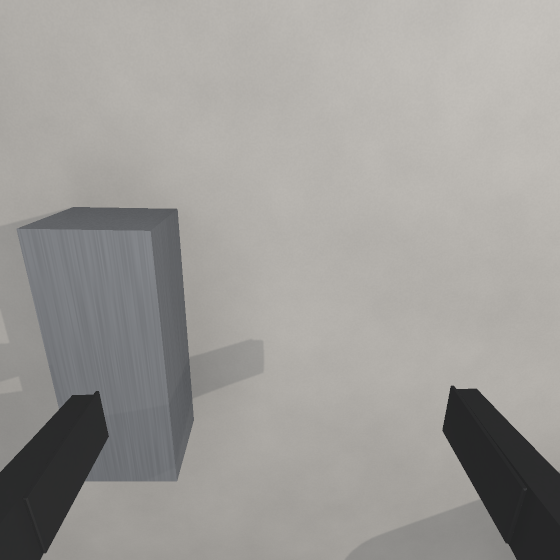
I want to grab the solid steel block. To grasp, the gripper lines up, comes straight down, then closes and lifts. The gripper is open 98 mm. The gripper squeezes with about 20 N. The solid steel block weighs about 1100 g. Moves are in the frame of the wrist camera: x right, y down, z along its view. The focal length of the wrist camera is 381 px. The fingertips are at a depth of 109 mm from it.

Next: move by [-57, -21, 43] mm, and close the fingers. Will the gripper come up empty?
No.

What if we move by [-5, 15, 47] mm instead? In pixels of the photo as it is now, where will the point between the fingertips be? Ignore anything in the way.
[265, 408]

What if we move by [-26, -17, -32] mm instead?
[148, 380]
